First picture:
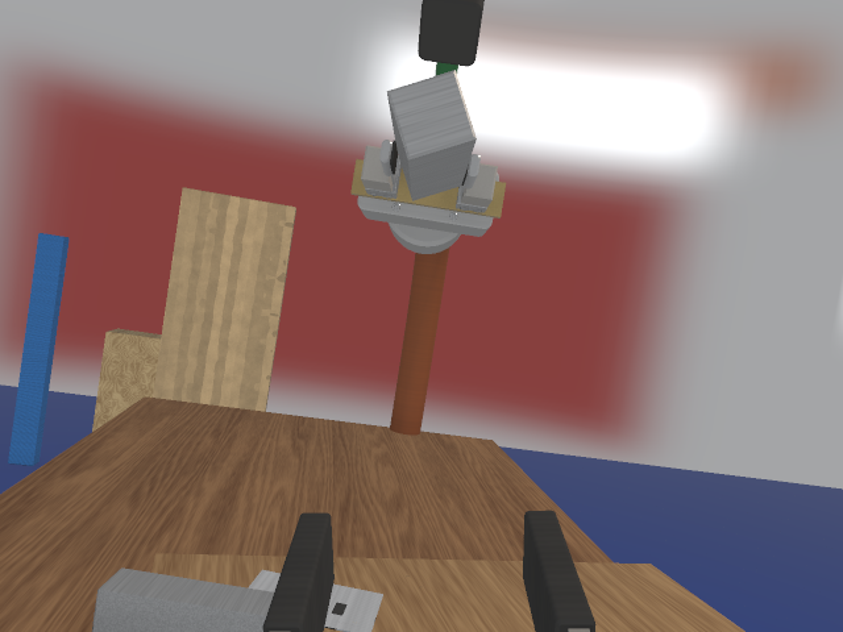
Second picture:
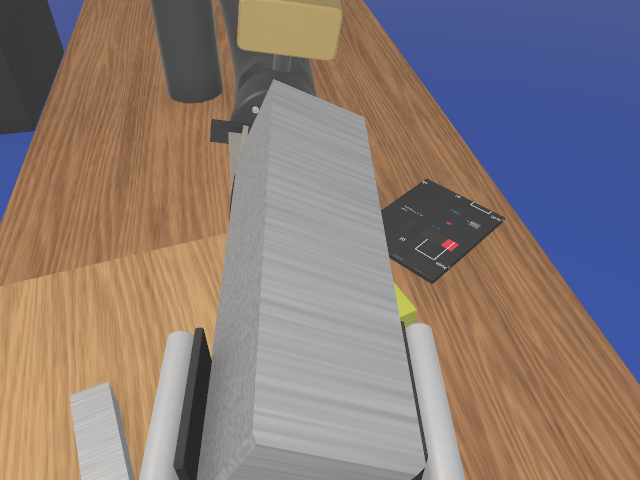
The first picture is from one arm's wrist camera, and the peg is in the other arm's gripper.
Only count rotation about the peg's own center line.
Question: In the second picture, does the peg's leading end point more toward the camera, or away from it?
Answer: away

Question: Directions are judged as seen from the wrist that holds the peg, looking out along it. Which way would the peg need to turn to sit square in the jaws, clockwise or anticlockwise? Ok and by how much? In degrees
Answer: anticlockwise, 26°

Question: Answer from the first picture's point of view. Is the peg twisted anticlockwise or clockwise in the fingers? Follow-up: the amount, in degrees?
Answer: anticlockwise, 26°
